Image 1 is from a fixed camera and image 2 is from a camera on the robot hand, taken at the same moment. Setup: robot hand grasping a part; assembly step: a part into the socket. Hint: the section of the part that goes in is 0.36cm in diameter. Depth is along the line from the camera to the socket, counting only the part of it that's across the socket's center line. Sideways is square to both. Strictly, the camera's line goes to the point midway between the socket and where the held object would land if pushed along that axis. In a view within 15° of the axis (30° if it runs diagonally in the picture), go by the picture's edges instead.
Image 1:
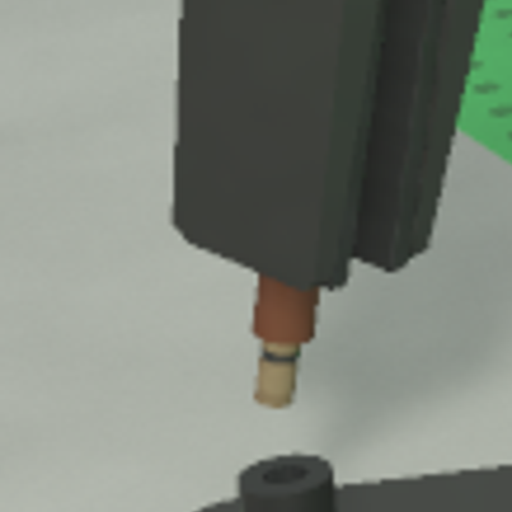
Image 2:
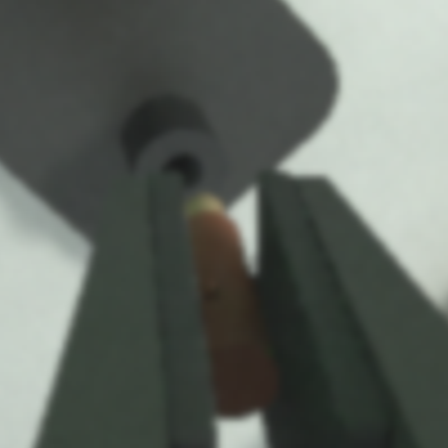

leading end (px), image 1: (273,400)
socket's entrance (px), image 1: (284,474)
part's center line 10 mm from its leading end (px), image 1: (287,301)
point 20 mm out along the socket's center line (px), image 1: (261,278)
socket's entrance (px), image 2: (182,172)
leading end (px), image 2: (202,213)
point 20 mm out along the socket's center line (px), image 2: (234,289)
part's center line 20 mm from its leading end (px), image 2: (220,310)
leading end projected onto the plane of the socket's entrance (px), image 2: (184,172)
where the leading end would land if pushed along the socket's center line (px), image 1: (282,475)

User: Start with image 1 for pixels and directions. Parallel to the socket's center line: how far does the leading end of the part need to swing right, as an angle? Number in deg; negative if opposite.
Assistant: 13

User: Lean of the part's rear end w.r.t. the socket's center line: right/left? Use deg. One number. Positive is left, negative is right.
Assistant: -13

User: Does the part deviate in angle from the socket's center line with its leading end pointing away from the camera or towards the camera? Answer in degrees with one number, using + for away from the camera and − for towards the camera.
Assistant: 0
